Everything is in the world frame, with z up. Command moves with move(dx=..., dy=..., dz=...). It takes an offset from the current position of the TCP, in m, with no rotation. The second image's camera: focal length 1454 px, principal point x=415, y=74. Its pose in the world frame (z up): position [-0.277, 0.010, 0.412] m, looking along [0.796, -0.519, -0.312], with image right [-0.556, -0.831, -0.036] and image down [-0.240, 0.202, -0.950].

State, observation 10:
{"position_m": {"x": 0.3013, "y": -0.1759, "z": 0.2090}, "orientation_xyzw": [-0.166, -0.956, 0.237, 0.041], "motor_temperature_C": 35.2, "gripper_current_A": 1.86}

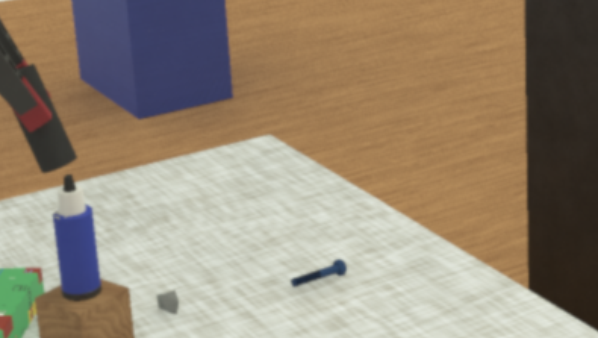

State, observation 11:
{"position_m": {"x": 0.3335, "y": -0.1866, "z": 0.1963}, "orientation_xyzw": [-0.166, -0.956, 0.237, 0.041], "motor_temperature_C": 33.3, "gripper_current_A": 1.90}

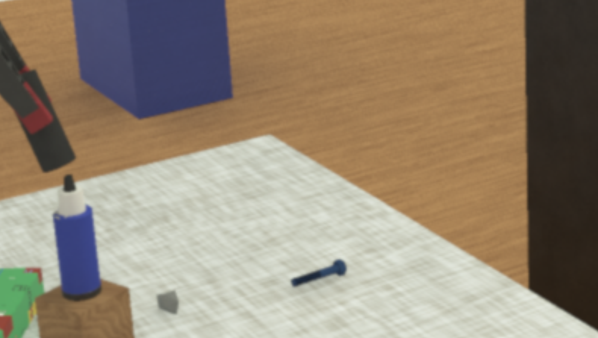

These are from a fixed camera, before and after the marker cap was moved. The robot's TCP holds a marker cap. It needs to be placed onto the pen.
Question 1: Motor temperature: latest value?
33.3 C
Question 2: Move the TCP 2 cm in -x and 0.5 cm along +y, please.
move(dx=-0.0200, dy=0.0050, dz=0.0000)
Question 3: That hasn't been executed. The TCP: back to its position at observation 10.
move(dx=-0.0322, dy=0.0107, dz=0.0127)
